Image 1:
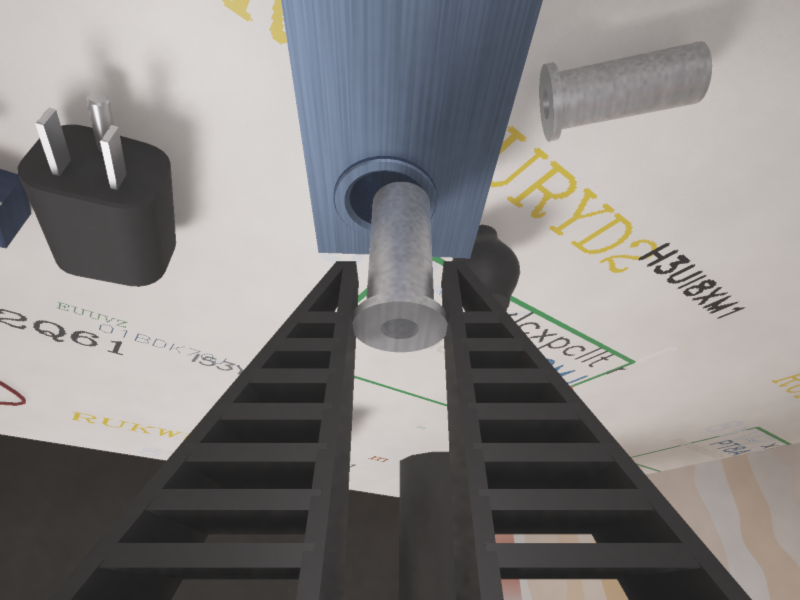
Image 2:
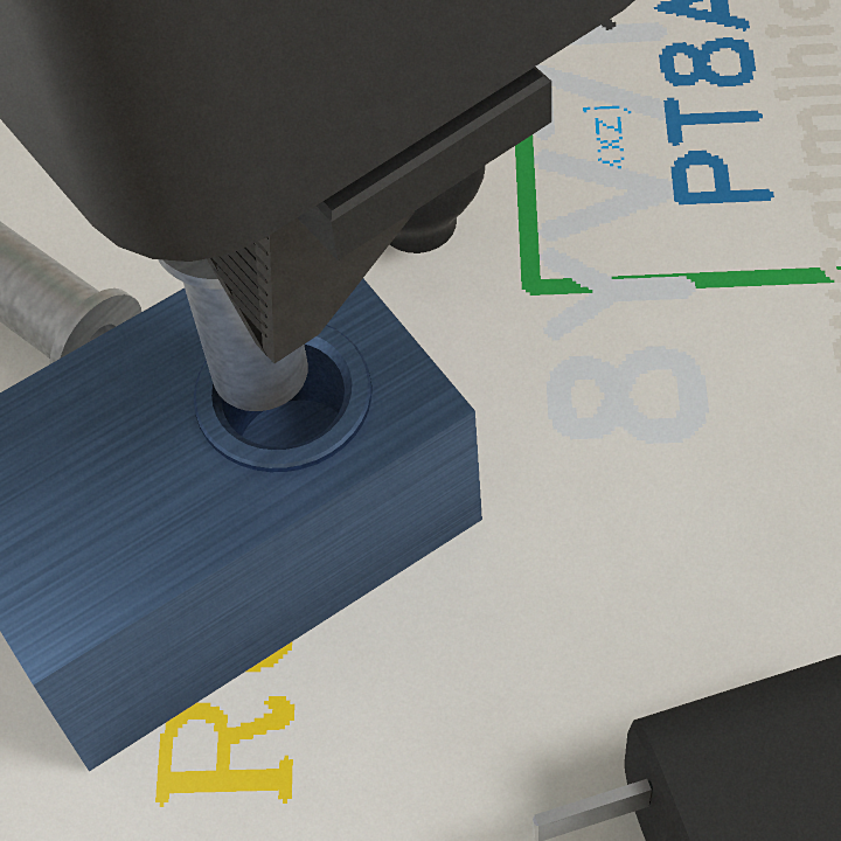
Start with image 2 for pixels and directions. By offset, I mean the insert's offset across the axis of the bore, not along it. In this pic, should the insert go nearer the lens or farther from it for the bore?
Nearer
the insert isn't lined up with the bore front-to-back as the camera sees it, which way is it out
back, away from the camera
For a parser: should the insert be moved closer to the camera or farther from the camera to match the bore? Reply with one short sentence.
It should be moved closer to the camera.
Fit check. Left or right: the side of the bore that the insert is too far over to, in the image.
Left
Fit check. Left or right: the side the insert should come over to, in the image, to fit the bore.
Right
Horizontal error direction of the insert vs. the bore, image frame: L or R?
L
